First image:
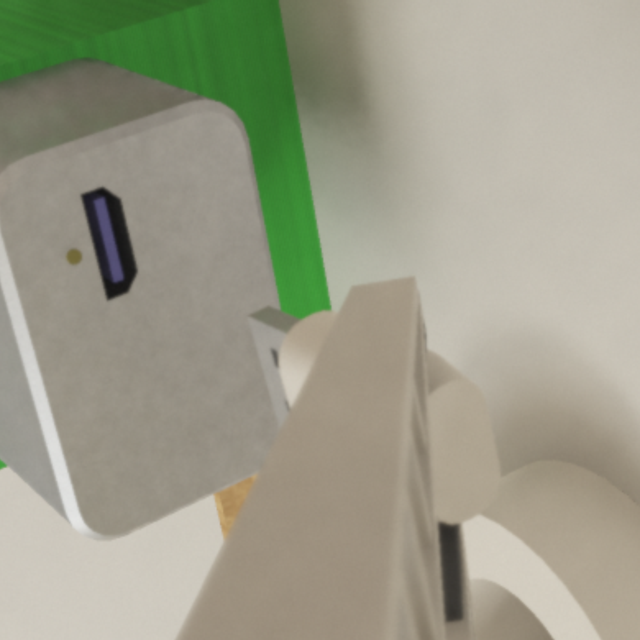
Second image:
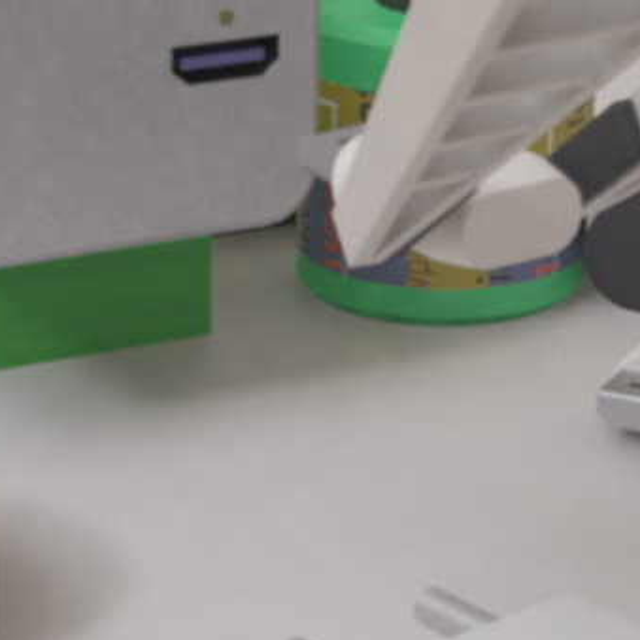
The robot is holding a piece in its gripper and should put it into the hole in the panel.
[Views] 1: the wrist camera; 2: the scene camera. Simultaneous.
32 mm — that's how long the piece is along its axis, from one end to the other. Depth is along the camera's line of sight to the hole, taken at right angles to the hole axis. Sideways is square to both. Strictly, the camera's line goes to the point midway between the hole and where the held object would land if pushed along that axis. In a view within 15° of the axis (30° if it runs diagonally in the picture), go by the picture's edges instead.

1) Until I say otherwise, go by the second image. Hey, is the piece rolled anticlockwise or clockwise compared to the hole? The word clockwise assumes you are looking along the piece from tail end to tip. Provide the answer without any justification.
Anticlockwise

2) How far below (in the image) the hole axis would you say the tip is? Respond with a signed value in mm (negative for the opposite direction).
1.9

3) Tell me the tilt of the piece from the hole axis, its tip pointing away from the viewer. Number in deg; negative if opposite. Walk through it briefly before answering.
Tip at (351, 146)
30 mm back along its center line: (513, 219)
If it were straight, that would be at (496, 222)
The difference has a component of 13.7 px away from the viewer
At about 8.18 px/mm, that's 13.7 / 8.18 = 1.7 mm
Its tail end leans asin(1.7 / 30) = 3° that way, so its tip points toward the viewer
Answer: -3

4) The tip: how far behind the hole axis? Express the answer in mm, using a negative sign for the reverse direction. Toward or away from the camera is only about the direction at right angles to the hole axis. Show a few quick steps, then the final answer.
The second image: tip at (351, 146), hole at (225, 60)
The first image: tip at (280, 365), hole at (111, 242)
Let g be the gap along the axis, d the offset away from the second image's camera, and s the offset downward in the second image
s ≈ 1.9 mm
In the second image it looks 16.5 mm out along the axis: 0.49 g + 0.87 d - 0.01 s = 16.5
In the first image it looks 21.7 mm out along the axis: 0.49 g - 0.23 d + 0.84 s = 21.7
Solving: g = 39.5 mm, d = -3.3 mm
Answer: -3.3
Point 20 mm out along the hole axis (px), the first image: (187, 284)
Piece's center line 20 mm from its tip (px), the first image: (386, 417)
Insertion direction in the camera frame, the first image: [-0.57, -0.32, 0.76]
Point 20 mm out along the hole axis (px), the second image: (300, 99)
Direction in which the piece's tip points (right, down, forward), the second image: [-0.43, -0.37, 0.83]
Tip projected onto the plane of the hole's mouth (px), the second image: (197, 63)
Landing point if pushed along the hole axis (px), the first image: (118, 269)

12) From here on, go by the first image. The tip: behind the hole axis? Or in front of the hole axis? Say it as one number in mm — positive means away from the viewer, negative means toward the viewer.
2.7

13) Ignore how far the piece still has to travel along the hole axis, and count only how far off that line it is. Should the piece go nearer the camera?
Yes
